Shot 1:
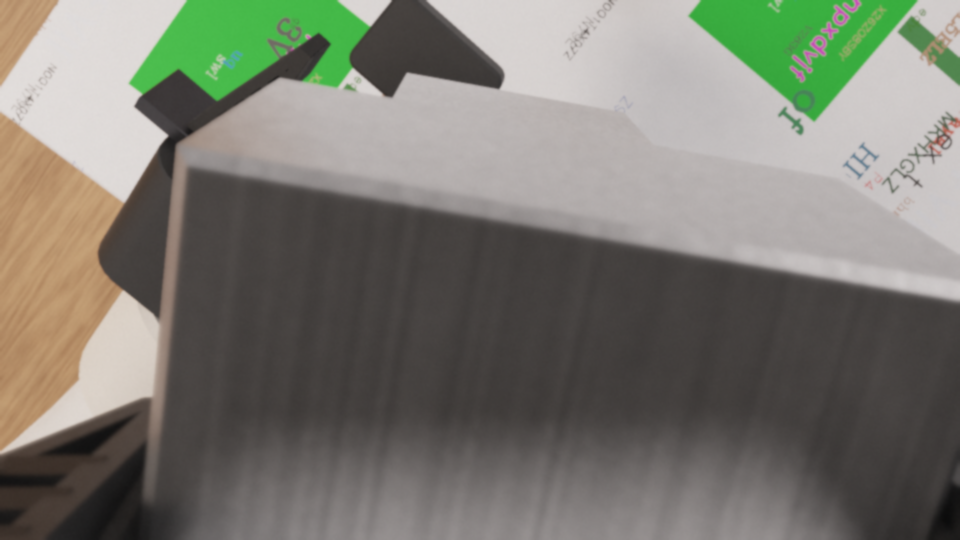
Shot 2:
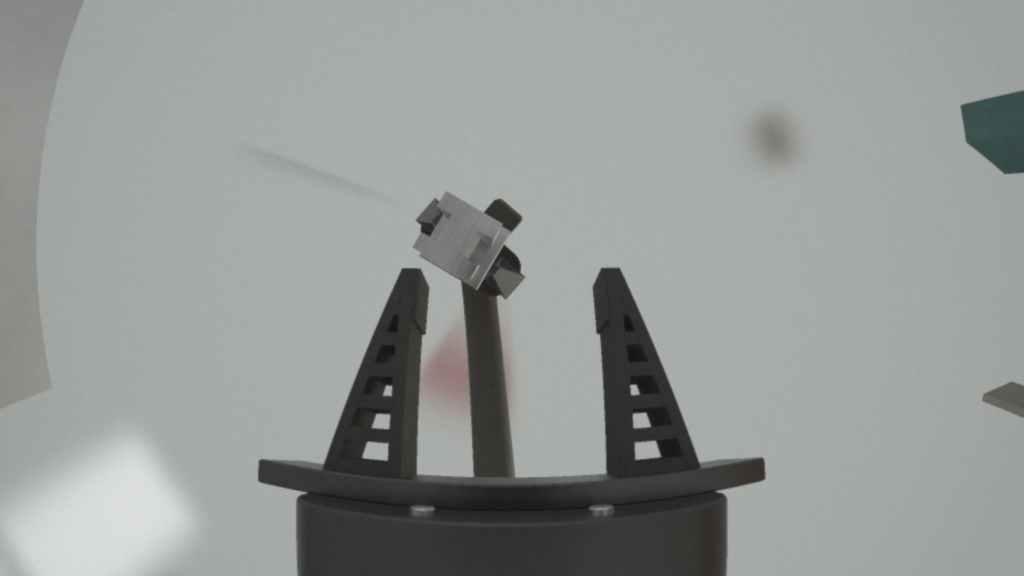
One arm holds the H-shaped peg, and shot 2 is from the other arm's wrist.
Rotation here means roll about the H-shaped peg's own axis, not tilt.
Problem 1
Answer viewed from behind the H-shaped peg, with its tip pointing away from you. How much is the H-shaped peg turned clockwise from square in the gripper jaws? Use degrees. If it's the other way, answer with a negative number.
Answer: 11
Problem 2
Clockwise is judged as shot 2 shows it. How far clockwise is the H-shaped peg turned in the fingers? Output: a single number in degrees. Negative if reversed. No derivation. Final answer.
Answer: -11
